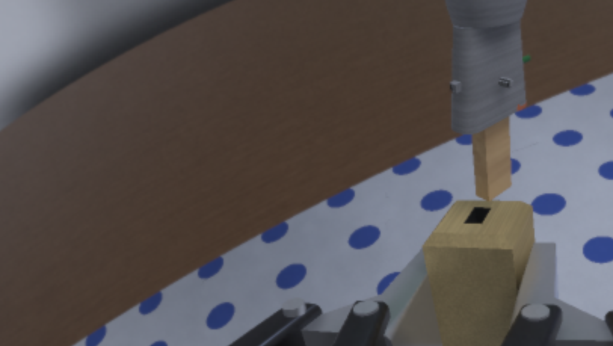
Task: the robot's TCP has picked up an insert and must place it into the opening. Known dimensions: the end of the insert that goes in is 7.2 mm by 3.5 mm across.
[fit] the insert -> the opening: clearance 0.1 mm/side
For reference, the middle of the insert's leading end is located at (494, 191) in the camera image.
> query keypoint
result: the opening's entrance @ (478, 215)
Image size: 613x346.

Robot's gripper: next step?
Swing the insert's back end 9.1° away from the camera, pivoting on its tip. Roll it 25.6° counterclockwise, as seen from its back end. Shift the insert 0.38 cm left and 0.12 cm toward the camera. Then push it straight in.
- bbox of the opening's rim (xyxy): [464, 207, 491, 223]
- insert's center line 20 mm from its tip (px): (489, 100)
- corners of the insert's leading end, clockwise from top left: (476, 196), (498, 181), (511, 186), (489, 202)
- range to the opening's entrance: 11.5 cm
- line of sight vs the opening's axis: 65.0°
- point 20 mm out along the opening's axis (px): (467, 120)
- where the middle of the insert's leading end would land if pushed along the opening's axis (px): (496, 210)
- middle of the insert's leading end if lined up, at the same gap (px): (475, 196)
